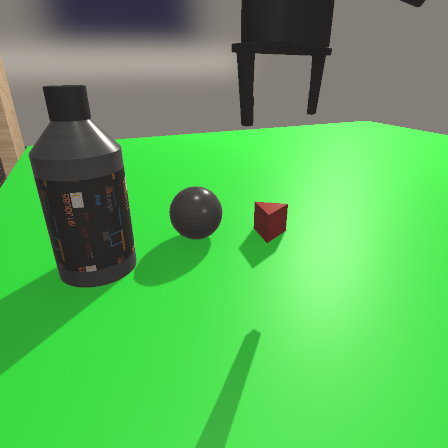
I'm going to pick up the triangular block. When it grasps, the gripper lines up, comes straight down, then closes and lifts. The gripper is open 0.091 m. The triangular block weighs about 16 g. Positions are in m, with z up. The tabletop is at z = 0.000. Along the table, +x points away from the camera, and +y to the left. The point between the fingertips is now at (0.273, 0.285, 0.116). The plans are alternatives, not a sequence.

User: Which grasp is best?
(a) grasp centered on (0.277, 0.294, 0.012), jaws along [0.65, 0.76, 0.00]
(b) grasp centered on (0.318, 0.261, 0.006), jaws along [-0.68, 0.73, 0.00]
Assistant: (a)

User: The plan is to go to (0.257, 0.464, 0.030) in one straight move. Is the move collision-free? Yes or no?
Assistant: No
